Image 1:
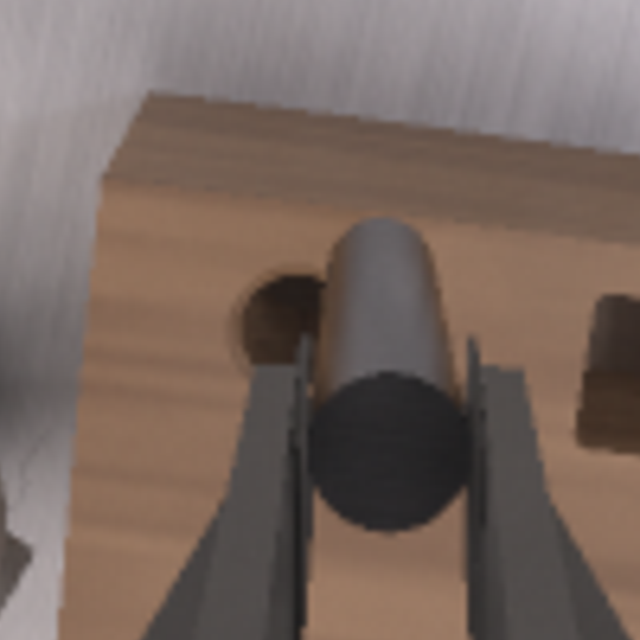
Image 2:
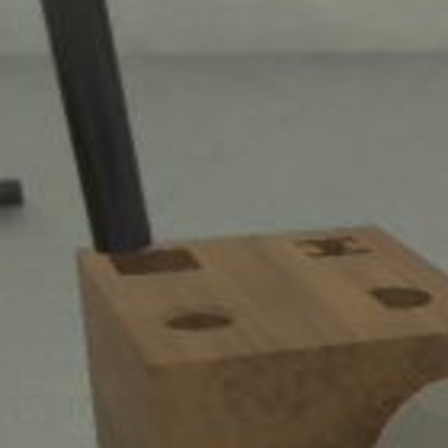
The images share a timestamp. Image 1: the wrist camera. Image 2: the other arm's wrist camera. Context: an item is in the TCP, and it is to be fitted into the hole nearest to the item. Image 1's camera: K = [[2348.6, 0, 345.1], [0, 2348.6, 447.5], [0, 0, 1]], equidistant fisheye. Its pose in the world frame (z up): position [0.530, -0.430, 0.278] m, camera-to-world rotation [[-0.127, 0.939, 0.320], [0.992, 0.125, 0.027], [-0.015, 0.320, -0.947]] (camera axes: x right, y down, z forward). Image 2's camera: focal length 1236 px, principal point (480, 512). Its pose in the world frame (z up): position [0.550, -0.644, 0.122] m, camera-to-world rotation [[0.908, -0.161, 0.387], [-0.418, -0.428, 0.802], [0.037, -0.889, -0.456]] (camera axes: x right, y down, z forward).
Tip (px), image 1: (381, 270)
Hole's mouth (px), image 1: (297, 333)
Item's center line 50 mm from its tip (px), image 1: (385, 367)
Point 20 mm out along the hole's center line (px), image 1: (289, 392)
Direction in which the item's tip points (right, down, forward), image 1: [0.01, -0.22, 0.98]
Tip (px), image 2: (123, 245)
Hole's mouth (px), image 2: (198, 317)
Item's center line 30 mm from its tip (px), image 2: (87, 67)
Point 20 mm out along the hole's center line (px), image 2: (190, 205)
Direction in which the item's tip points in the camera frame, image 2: [0.06, 0.86, 0.50]
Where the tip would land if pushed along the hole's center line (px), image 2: (130, 311)
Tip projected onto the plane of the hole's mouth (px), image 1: (381, 241)

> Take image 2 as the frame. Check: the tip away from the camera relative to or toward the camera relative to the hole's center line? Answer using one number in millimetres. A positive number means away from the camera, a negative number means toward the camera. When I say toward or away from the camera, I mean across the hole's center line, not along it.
5.1

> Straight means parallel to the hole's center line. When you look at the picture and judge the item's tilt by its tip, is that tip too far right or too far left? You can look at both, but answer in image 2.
The tip is too far right.

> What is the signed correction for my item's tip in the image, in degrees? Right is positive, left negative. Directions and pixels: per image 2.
-6°

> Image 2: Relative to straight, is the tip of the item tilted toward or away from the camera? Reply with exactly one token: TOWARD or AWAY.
AWAY

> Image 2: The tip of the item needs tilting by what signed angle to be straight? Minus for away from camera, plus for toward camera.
+2°

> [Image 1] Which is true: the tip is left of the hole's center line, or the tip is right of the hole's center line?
Right

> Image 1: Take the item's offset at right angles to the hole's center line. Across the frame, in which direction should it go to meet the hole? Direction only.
left
